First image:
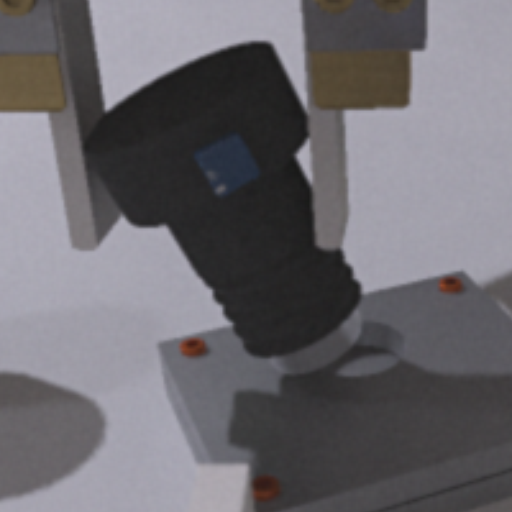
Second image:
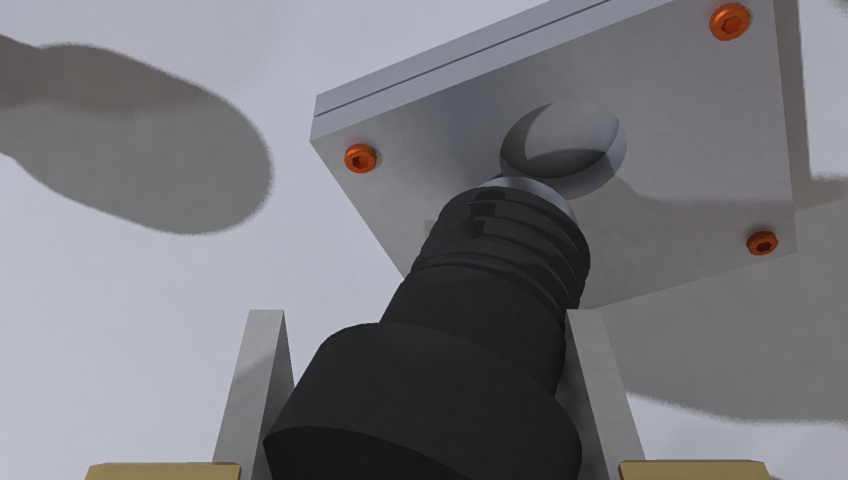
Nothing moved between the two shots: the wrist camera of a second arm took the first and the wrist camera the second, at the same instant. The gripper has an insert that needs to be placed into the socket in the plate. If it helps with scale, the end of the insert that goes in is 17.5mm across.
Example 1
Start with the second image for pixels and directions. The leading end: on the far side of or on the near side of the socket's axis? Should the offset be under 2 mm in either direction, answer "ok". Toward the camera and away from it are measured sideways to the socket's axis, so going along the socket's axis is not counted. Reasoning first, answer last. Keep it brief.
The second image: leading end at (522, 221), socket at (562, 154)
The first image: leading end at (318, 343), socket at (355, 347)
Let g be the gap along the axis, d the offset away from the second image's camera, and s the offset to the right in the second image
s ≈ -7.8 mm
In the second image it looks 8.1 mm out along the axis: 0.63 g + 0.77 d + 0.04 s = 8.1
In the first image it looks 1.1 mm out along the axis: 0.84 g - 0.53 d + 0.11 s = 1.1
Solving: g = 6.1 mm, d = 5.9 mm
So: far side
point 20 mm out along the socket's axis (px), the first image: (350, 250)
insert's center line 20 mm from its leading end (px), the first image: (264, 249)
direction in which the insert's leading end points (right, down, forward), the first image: [0.39, 0.76, 0.52]
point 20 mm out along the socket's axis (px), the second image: (587, 250)
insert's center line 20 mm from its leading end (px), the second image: (481, 319)
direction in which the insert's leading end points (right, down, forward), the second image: [0.36, -0.66, 0.66]
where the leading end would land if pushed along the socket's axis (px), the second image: (517, 194)
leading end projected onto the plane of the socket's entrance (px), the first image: (320, 371)
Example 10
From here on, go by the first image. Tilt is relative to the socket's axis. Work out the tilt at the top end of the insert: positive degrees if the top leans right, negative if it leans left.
-22°
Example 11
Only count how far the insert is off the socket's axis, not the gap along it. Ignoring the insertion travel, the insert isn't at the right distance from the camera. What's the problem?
It's too close to the camera.
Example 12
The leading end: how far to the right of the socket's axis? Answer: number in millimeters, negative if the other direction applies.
-6.7
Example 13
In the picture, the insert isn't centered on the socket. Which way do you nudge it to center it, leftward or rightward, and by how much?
Rightward, 6.7 mm
